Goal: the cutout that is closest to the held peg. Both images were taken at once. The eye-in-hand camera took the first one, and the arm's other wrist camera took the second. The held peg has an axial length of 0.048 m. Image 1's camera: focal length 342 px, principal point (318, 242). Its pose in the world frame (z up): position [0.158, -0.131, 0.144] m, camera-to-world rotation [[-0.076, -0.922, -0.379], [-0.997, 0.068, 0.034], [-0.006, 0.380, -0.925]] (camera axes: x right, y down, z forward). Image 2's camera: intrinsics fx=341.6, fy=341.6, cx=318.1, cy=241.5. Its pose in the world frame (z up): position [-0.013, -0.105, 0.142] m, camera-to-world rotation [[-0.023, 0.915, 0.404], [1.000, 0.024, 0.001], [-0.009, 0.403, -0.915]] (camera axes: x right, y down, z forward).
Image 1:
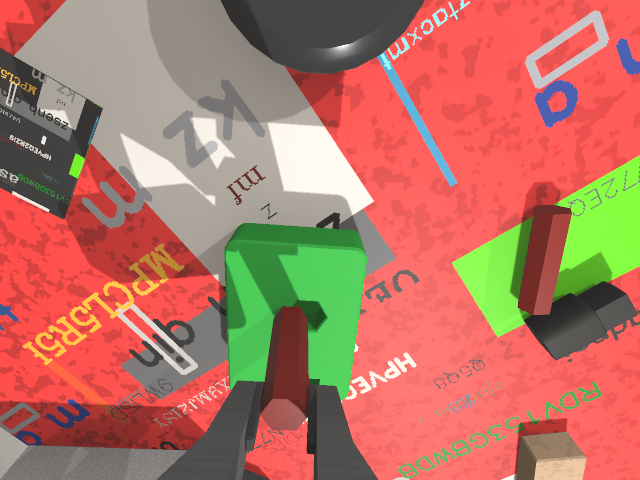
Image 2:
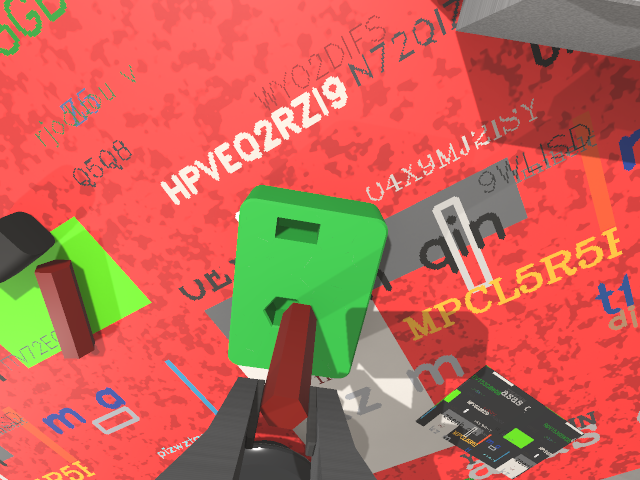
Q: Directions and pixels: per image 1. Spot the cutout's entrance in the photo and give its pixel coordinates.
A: (306, 316)
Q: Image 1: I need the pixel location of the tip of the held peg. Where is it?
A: (290, 319)
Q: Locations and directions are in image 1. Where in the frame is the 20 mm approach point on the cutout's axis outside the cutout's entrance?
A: (304, 347)
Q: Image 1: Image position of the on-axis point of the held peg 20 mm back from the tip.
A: (288, 351)
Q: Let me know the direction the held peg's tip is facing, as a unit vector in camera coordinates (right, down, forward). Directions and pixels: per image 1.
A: [-0.04, -0.38, 0.92]
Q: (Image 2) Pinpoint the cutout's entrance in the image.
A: (284, 313)
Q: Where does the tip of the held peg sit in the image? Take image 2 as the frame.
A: (299, 316)
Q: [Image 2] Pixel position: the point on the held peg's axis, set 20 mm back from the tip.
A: (294, 348)
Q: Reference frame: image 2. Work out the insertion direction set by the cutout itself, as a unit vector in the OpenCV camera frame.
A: [0.01, -0.40, 0.91]
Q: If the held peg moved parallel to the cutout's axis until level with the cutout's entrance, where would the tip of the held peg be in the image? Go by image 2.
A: (300, 314)
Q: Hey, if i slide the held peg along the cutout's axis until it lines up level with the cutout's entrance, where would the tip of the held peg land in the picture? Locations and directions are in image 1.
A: (291, 317)
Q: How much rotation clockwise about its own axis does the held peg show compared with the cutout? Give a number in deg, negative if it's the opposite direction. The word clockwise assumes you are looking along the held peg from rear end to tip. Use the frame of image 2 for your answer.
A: 0
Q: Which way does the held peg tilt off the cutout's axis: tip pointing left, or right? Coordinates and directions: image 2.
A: Right
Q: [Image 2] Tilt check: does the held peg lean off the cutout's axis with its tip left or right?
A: Right
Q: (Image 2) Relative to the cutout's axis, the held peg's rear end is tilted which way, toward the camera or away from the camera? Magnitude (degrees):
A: 0°
